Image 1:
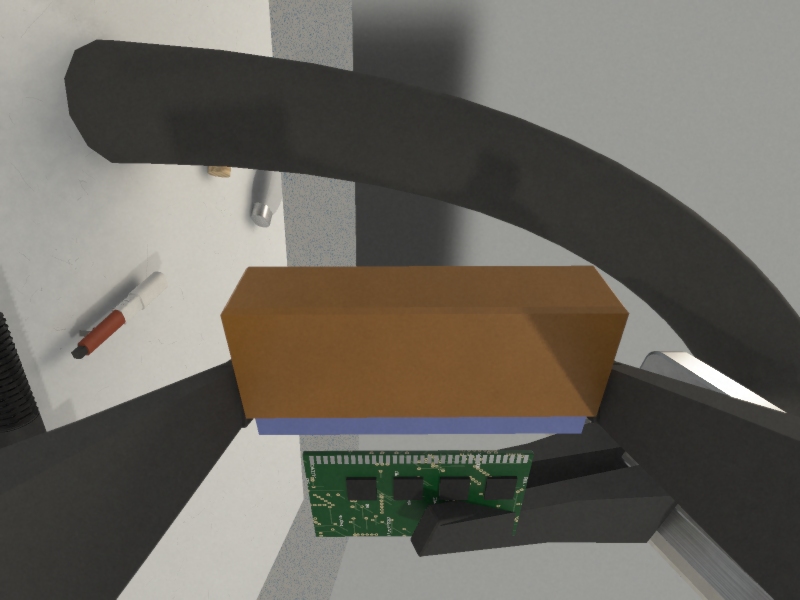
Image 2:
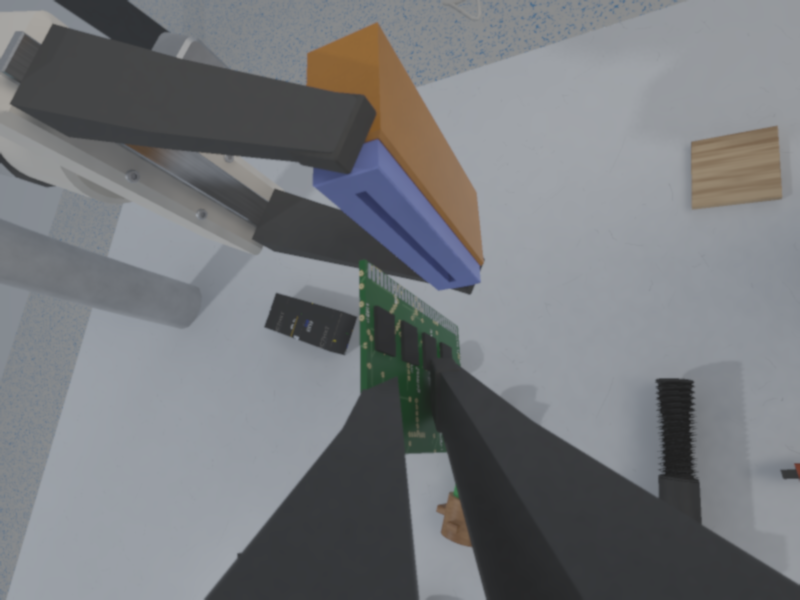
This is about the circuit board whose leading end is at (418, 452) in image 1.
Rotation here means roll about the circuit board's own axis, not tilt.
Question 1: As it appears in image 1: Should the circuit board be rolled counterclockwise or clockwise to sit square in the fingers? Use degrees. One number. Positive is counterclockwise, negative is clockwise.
25
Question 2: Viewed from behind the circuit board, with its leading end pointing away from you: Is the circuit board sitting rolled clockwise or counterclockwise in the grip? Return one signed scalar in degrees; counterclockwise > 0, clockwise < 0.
25
